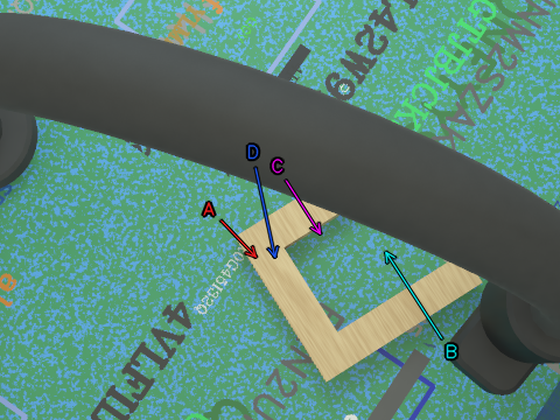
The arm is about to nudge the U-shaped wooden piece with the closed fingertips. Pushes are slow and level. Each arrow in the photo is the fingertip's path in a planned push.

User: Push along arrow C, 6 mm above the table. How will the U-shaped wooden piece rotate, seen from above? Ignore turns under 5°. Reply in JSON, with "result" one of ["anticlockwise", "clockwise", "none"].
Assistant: {"result": "none"}
